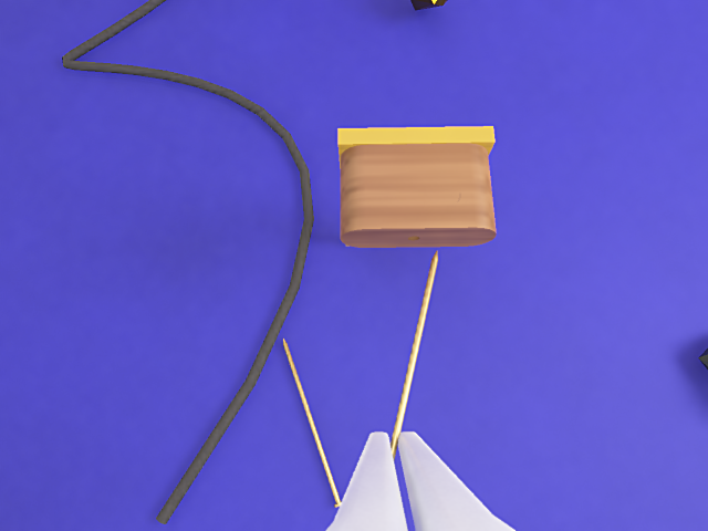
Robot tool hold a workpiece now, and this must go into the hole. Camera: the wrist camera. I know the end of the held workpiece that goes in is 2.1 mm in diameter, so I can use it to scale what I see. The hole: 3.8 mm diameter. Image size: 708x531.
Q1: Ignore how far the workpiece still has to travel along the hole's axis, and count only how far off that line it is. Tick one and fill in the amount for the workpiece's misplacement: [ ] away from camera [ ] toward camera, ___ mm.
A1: Away from camera, 2 mm
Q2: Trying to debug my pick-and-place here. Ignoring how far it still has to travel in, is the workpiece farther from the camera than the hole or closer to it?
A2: Farther
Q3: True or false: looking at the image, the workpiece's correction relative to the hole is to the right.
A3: False
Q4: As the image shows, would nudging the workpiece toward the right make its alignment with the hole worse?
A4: Yes
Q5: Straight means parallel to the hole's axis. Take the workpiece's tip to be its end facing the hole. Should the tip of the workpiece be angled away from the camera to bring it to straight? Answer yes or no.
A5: no
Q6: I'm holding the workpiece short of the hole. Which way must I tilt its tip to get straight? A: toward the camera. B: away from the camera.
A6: A
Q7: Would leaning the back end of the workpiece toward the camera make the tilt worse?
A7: Yes
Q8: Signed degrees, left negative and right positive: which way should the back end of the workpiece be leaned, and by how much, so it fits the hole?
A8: +15°
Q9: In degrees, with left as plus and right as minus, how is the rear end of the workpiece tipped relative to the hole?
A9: +15°
